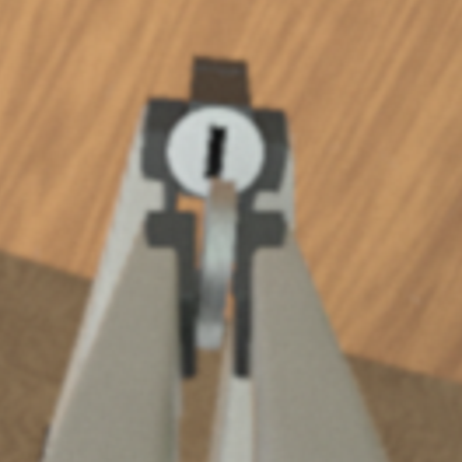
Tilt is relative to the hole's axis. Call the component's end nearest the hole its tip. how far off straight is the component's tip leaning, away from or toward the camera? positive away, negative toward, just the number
+3.8°

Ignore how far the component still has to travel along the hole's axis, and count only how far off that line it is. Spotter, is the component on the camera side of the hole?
No

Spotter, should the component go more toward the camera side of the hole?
Yes

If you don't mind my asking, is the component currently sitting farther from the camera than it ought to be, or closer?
farther

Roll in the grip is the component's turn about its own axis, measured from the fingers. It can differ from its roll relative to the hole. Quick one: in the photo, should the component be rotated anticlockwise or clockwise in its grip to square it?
It should be rotated anticlockwise in its grip.

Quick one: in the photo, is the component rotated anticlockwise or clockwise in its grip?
It's rotated clockwise in its grip.
